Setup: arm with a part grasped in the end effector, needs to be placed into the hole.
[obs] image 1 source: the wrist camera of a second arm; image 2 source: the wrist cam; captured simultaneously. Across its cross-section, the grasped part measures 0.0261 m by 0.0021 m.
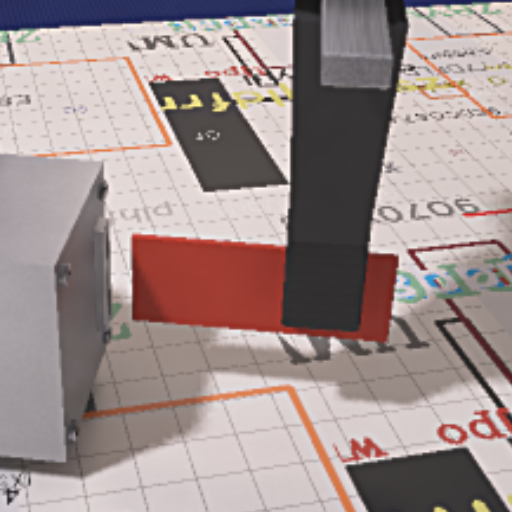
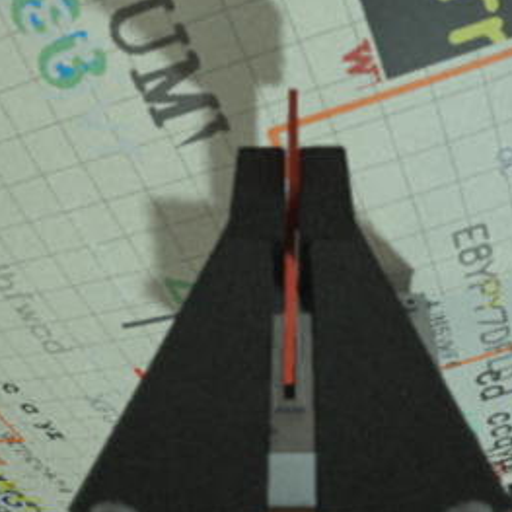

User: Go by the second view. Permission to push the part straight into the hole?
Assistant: Yes. It's lined up and straight, so slide it straight in.

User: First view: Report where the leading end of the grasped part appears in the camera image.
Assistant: (132, 277)

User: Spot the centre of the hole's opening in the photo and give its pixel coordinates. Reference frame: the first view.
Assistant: (108, 276)

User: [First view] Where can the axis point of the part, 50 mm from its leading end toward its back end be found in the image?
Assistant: (320, 293)

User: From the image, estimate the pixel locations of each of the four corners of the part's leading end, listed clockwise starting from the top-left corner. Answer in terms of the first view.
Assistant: (132, 233), (133, 315), (132, 320), (130, 237)

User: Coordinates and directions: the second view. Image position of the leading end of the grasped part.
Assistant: (288, 345)

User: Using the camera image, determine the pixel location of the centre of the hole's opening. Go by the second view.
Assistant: (289, 360)

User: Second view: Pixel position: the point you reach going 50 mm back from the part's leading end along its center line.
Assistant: (291, 193)

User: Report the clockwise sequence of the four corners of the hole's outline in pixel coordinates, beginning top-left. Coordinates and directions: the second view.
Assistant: (284, 323), (295, 323), (295, 400), (283, 399)

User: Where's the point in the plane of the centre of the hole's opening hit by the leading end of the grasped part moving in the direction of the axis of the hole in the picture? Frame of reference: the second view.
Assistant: (288, 360)

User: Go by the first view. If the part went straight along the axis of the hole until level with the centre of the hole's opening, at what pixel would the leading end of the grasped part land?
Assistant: (108, 275)

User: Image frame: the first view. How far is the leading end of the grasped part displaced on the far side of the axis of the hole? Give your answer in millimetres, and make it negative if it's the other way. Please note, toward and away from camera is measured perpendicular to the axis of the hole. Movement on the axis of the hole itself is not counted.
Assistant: 0

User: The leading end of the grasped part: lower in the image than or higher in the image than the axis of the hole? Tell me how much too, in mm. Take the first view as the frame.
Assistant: 0 mm
